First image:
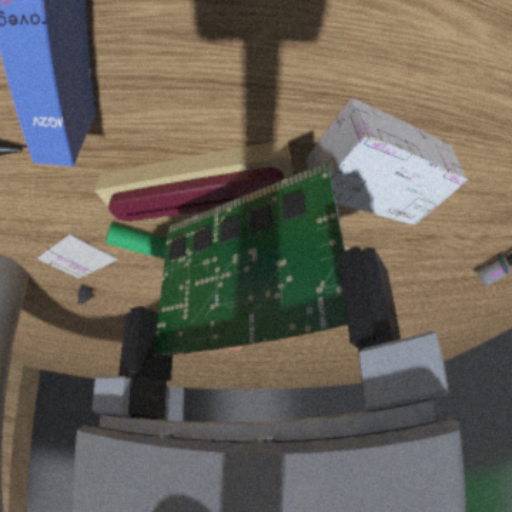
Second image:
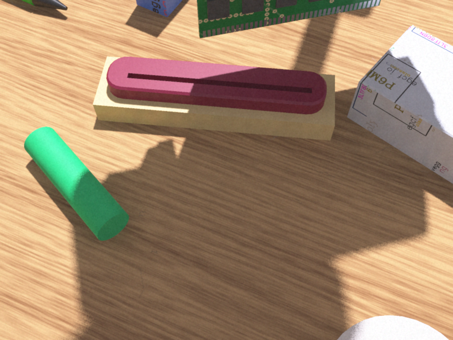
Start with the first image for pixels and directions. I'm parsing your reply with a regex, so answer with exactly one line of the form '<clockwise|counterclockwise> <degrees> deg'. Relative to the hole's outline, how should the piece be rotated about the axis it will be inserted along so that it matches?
clockwise 20 deg

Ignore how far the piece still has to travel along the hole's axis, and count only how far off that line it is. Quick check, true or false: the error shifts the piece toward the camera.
True

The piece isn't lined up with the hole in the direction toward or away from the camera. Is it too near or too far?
Too near

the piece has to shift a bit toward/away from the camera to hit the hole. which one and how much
away, 29.7 mm

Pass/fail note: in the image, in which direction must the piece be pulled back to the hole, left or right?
Left

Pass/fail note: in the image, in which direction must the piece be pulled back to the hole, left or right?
Left

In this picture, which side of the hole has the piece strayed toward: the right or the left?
It has strayed toward the right.
